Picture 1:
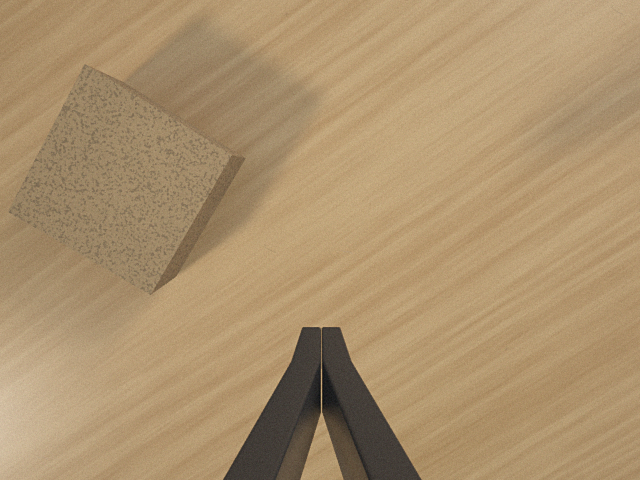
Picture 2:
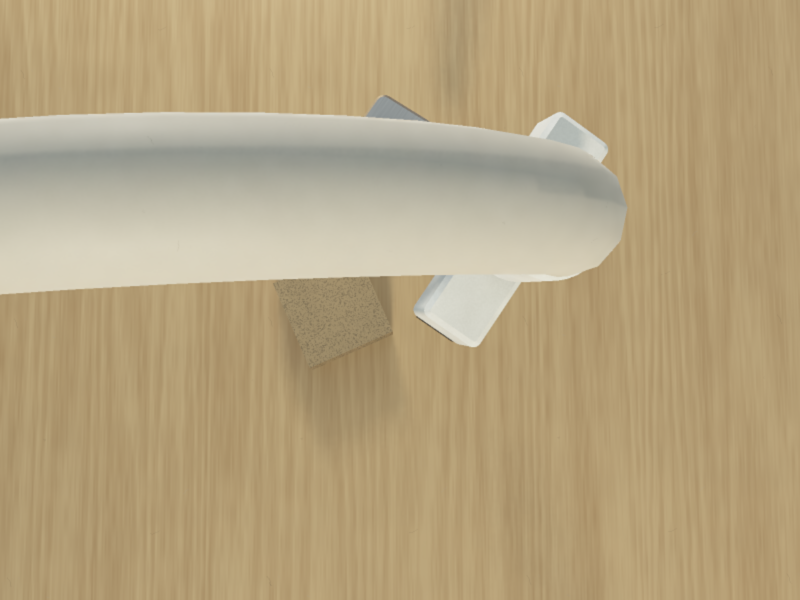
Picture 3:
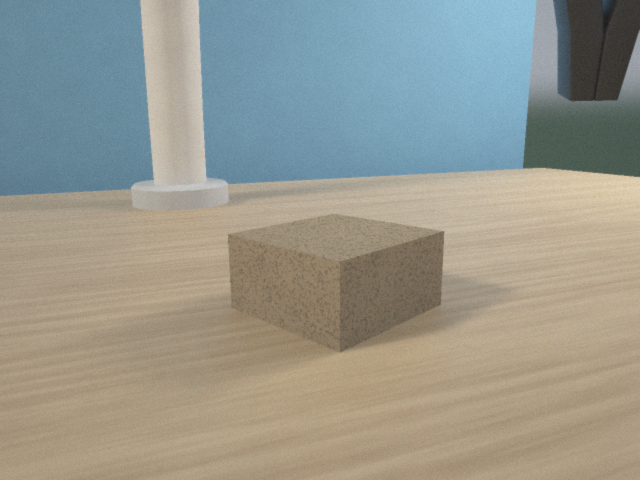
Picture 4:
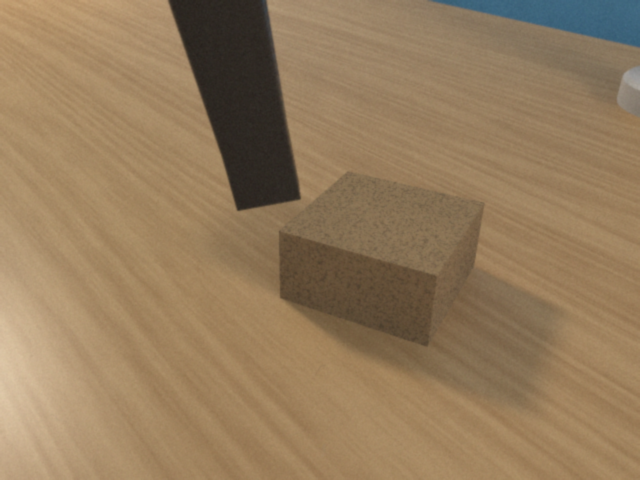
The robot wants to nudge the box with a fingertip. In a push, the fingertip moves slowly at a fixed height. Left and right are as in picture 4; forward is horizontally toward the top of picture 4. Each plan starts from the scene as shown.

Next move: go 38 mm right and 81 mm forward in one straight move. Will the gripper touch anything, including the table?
No

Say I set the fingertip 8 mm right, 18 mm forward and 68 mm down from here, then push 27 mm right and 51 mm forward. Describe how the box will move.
It slides along with almost no turn.

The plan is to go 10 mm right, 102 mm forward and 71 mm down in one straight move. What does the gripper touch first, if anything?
The box
